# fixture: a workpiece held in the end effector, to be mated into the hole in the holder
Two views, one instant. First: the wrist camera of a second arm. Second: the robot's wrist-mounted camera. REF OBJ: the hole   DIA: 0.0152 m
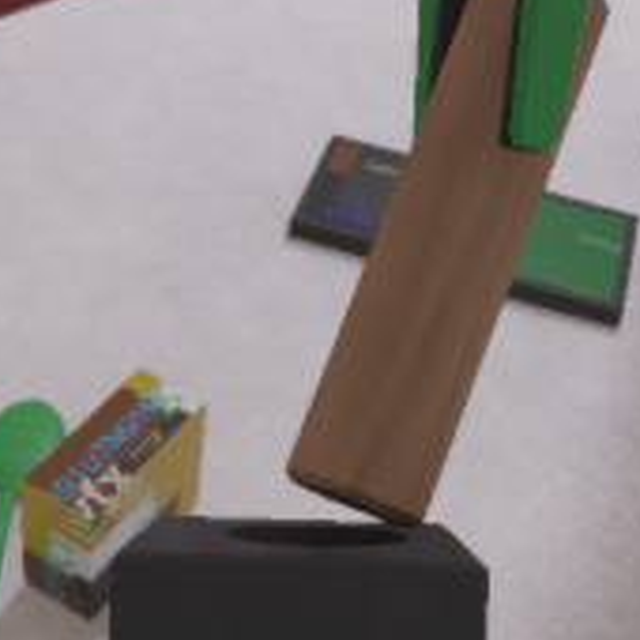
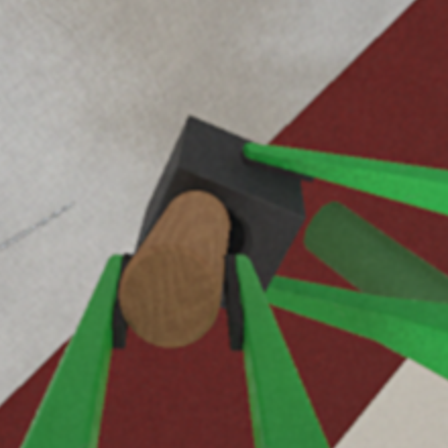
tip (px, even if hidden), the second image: [196, 223]
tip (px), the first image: [350, 503]
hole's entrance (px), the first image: [313, 534]
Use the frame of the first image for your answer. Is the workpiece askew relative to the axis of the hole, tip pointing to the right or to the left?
left
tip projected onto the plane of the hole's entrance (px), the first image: [350, 529]
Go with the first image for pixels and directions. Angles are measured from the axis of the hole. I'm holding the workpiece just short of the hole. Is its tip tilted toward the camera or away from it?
Toward the camera.
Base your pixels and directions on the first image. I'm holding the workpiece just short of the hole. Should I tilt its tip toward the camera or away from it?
Away from the camera.
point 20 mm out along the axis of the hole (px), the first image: [319, 325]
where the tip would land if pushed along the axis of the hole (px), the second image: [197, 217]
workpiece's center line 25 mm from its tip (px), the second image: [187, 246]
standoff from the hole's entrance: 3 mm
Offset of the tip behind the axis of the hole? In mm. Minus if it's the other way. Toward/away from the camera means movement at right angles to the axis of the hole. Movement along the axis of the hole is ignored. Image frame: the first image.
6
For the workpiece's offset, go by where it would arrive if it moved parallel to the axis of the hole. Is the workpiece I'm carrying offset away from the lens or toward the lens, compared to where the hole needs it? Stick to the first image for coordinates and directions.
It's offset away from the lens.
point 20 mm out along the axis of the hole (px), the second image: [208, 293]
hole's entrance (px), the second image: [213, 239]
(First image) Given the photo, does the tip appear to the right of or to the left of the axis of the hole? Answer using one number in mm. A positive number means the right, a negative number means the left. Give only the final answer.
4
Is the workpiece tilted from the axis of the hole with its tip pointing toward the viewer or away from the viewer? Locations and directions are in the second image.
away
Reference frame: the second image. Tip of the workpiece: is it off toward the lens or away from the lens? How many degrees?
Away from the lens, 21.3°
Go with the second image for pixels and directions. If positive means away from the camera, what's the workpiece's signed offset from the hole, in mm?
-5 mm
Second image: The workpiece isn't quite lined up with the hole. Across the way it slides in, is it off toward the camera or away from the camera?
toward
